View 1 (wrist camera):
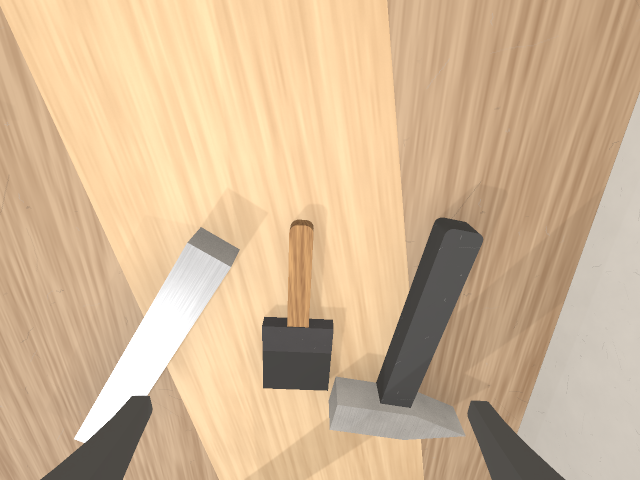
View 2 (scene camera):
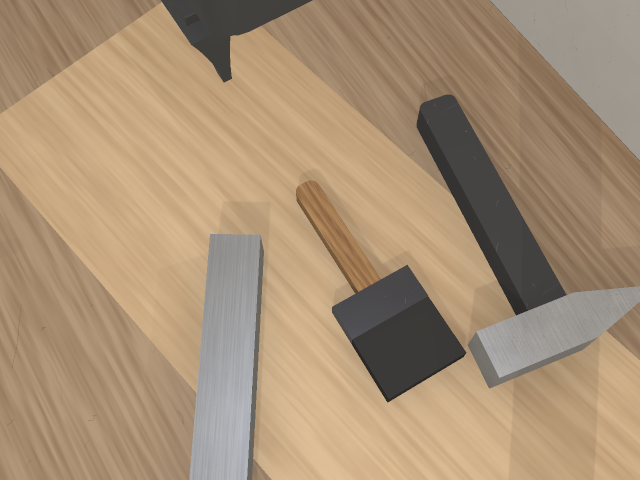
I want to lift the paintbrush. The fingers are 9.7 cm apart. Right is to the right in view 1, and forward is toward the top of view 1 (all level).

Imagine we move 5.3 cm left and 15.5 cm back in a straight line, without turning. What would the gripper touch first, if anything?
Nothing
